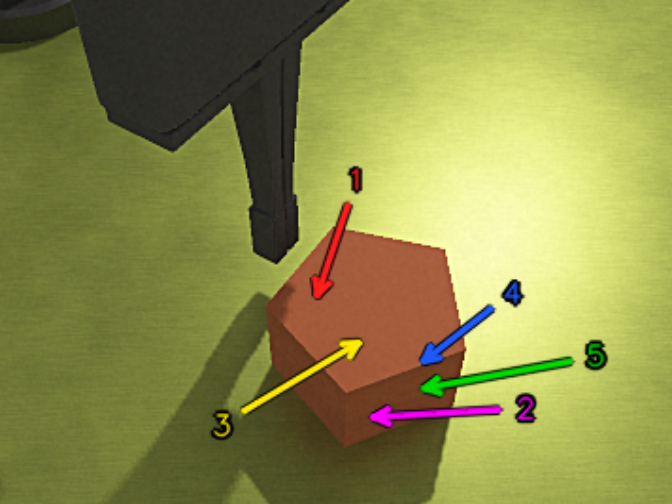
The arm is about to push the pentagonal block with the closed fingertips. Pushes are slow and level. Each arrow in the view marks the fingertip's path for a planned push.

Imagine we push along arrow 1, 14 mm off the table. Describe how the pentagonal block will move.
It slides, and turns counterclockwise by about 25° (seen from above).
